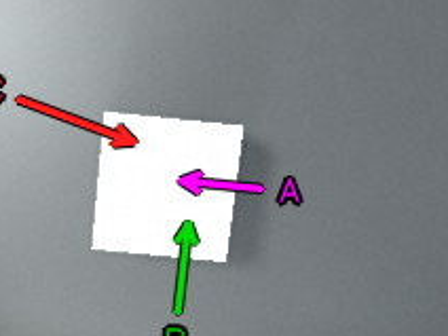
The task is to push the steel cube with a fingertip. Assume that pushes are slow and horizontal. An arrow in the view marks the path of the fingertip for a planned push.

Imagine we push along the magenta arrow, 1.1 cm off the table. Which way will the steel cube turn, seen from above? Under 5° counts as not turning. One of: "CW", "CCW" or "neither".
neither

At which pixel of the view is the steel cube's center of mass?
[163, 181]
